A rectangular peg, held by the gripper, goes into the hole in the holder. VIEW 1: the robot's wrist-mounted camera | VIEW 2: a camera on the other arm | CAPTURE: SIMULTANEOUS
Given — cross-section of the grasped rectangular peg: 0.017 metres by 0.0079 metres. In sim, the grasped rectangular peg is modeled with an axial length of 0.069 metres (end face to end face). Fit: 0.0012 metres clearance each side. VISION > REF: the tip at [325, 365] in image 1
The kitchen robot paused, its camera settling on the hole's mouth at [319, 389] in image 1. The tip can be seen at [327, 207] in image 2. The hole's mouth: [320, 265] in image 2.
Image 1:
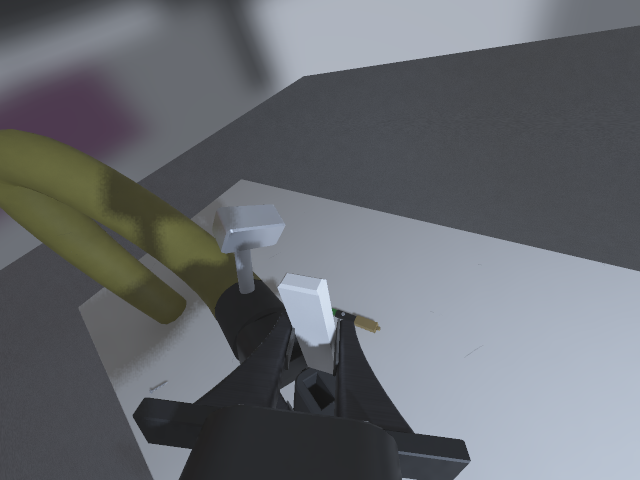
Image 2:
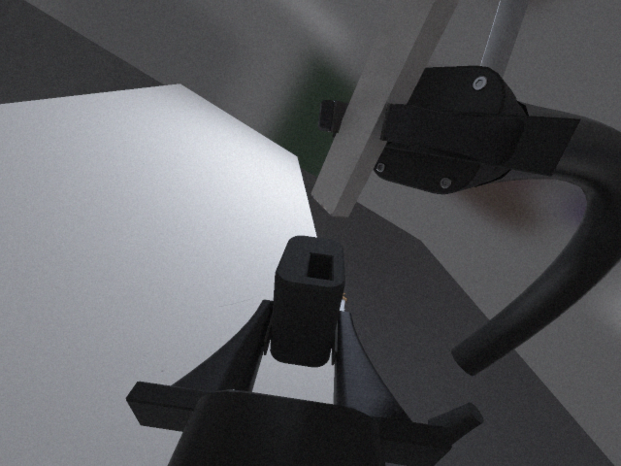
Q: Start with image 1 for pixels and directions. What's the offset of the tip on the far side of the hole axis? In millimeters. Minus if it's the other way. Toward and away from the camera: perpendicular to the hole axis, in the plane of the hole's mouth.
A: -0.3

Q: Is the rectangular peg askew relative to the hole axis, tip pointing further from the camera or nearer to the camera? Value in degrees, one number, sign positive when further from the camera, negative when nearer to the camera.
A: 11

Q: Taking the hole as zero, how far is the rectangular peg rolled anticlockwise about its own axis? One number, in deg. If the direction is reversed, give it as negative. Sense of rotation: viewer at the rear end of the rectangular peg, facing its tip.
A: 34

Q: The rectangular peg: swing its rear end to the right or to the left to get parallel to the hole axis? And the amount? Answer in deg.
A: Right, 12°

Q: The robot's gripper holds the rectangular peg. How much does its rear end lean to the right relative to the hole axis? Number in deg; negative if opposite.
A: -12

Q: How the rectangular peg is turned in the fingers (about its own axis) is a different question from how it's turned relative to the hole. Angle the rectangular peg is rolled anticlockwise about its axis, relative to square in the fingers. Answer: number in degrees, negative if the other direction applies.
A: -14

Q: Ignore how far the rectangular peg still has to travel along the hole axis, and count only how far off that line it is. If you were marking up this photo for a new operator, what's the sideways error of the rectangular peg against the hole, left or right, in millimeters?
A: Right, 1.1 mm

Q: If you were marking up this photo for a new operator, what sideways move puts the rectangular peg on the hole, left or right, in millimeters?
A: Left, 1.1 mm

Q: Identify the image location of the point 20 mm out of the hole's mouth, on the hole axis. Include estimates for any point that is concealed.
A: [322, 370]

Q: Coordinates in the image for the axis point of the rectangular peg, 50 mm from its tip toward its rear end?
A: [309, 311]

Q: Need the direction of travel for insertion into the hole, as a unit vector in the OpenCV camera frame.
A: [-0.10, 0.85, 0.52]

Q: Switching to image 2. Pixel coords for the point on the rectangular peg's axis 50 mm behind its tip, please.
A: [394, 65]

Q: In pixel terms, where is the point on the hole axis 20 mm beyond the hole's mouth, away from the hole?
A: [327, 222]

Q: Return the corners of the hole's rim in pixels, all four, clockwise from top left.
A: [310, 253], [332, 256], [332, 279], [306, 275]

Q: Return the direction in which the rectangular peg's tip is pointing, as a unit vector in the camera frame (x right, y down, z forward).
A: [-0.39, 0.82, 0.41]

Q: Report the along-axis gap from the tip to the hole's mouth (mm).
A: 25.6 mm

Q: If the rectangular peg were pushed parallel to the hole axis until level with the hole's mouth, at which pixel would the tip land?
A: [319, 263]

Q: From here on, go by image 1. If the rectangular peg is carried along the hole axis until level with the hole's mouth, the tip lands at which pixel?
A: [320, 390]

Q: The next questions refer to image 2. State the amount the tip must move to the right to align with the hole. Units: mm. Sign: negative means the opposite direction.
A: 0.6
